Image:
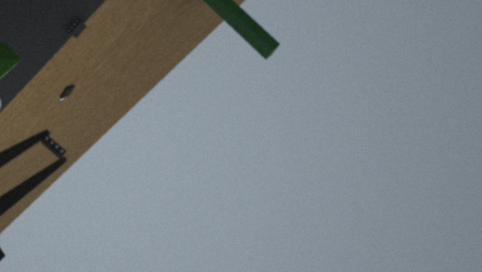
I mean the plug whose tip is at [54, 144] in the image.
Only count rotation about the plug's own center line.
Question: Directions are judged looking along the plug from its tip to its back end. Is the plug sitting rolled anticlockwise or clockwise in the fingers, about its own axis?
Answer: Anticlockwise
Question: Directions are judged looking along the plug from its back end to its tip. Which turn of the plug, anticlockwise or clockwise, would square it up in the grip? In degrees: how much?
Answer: Anticlockwise, 17°
